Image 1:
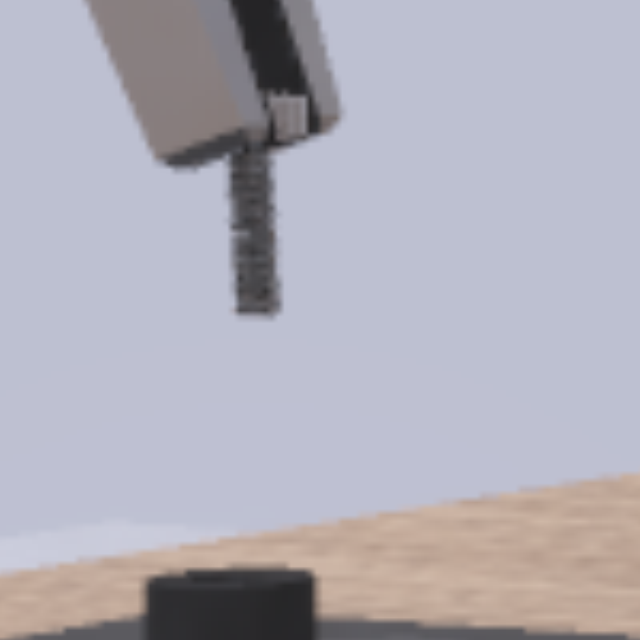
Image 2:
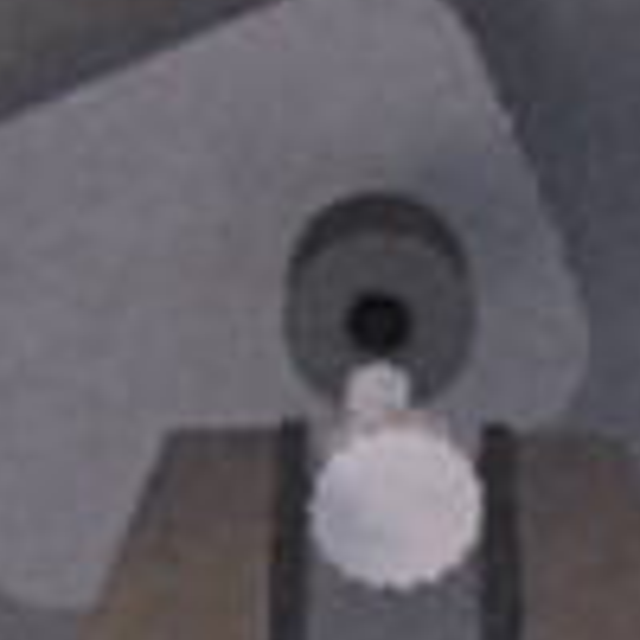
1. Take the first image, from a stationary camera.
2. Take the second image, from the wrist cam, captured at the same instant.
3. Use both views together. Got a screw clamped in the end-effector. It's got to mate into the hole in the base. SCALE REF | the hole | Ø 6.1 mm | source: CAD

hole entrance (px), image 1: (228, 577)
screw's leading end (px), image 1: (258, 314)
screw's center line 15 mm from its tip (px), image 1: (249, 163)
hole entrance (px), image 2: (379, 326)
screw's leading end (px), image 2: (376, 393)
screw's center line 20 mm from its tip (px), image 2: (395, 502)
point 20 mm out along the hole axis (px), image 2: (382, 411)
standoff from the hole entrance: 26 mm
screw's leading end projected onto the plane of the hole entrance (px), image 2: (373, 282)
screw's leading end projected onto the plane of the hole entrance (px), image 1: (269, 576)
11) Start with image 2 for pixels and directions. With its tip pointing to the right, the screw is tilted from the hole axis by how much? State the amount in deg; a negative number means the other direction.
-3
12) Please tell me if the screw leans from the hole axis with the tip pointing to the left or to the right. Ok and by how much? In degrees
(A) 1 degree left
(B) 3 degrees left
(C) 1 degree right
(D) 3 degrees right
B
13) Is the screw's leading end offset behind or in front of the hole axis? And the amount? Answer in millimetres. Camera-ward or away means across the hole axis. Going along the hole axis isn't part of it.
in front, 4 mm
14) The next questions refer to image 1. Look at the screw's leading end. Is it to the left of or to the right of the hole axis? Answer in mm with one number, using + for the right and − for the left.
4
